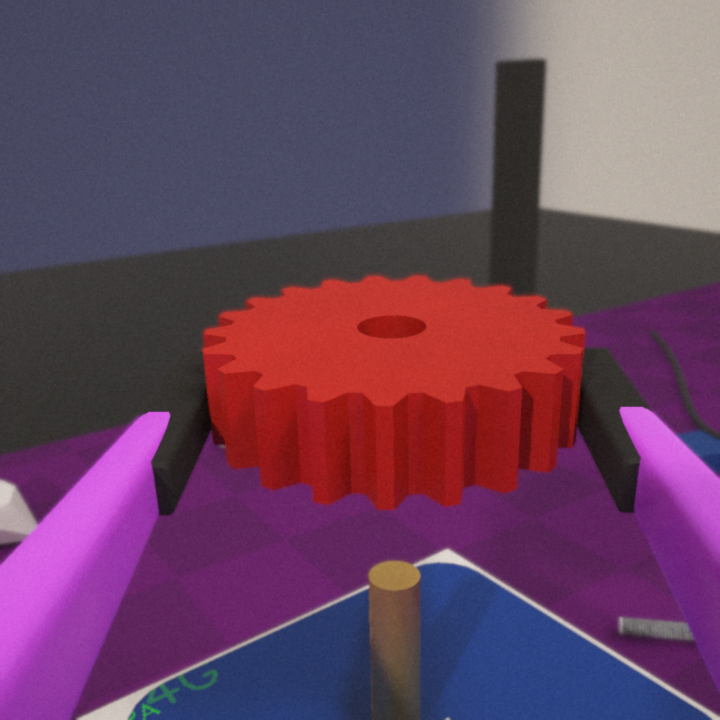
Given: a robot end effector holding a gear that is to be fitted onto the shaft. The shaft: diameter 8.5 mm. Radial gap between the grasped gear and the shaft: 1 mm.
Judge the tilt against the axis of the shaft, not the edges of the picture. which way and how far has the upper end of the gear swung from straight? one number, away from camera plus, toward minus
-3°
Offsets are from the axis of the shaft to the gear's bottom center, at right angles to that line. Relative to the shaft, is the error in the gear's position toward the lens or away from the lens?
Away from the lens
